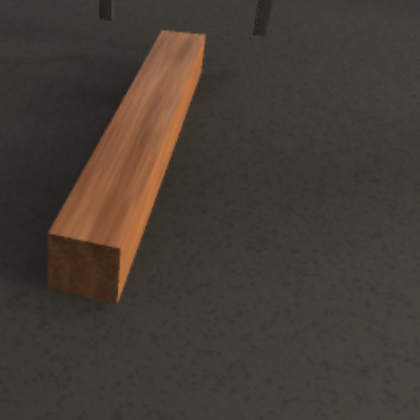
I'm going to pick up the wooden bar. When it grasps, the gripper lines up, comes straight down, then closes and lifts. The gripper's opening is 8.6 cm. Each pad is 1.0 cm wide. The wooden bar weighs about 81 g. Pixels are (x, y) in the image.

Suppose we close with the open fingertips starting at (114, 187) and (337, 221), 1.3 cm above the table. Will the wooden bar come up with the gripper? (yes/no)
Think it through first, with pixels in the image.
Way in: a finger hits the wooden bar at (112, 170).
Answer: no
